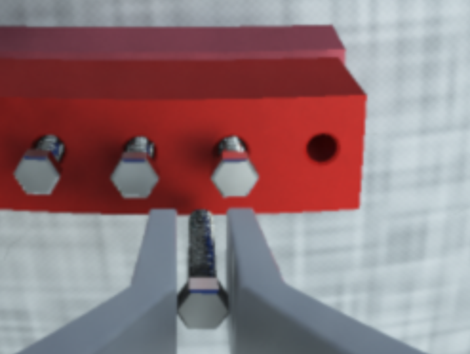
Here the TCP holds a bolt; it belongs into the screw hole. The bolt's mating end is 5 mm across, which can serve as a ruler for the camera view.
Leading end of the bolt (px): x=200, y=218
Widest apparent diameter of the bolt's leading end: 24 px
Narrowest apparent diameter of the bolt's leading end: 21 px
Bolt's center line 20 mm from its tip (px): x=201, y=266
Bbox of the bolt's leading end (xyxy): [188, 208, 212, 229]
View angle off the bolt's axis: 25°
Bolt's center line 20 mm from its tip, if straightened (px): x=201, y=269
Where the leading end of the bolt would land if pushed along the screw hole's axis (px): x=200, y=204

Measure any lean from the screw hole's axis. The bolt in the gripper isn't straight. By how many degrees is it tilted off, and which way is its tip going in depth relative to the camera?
2°, tip away from the camera

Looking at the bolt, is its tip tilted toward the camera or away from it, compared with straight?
away

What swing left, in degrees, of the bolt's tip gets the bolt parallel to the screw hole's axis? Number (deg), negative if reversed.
0

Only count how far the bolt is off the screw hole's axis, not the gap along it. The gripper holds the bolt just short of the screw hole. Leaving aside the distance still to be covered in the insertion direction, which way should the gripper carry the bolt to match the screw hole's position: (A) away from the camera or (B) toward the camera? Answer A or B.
B
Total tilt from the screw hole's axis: 2°
